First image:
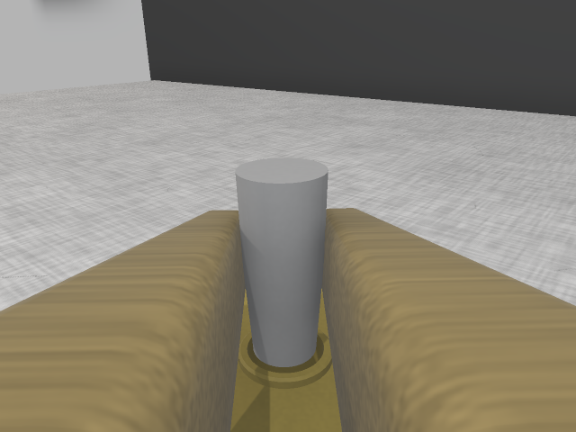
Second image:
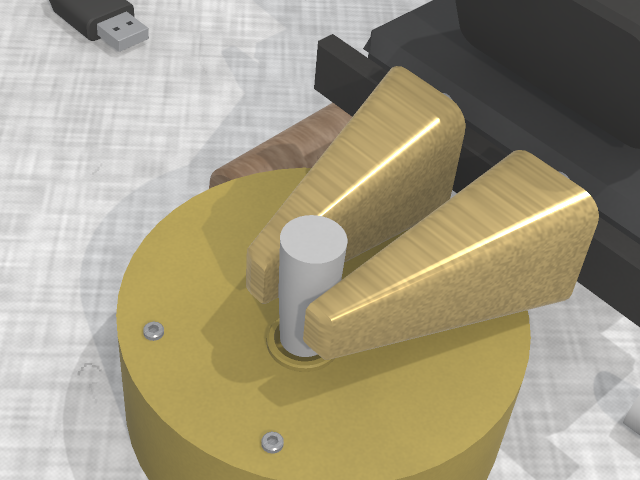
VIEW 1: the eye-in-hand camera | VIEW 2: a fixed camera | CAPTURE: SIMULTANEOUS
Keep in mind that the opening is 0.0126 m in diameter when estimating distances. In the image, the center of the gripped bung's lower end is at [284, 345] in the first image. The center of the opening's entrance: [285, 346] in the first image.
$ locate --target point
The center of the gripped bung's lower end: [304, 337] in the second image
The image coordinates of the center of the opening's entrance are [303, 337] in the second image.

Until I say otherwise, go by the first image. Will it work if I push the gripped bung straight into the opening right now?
Yes. It's lined up and straight, so push it straight in.
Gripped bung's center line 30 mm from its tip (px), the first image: [281, 169]
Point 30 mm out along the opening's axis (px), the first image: [282, 170]
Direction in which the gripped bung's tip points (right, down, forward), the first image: [0.01, 0.93, 0.37]
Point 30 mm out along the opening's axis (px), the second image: [313, 239]
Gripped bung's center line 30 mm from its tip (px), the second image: [313, 238]
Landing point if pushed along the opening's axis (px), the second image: [304, 338]
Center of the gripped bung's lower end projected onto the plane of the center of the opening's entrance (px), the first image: [284, 346]
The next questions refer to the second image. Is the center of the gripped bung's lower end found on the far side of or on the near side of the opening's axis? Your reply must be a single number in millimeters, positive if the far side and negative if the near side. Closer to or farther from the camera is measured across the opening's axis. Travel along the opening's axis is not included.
-0.1
